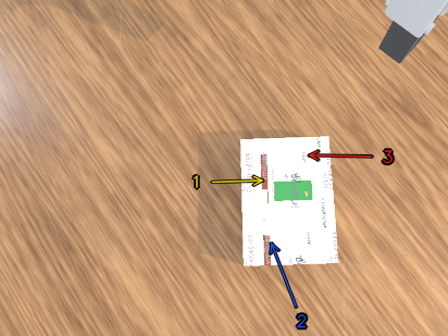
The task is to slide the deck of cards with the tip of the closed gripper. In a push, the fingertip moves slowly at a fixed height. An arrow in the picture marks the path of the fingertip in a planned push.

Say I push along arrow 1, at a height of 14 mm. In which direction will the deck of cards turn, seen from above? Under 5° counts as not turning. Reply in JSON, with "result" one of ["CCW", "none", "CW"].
{"result": "CW"}

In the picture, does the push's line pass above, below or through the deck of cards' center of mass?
Above it

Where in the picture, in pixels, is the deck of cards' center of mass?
[286, 201]

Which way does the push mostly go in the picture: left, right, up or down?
right

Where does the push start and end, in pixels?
From [211, 182] to [262, 180]
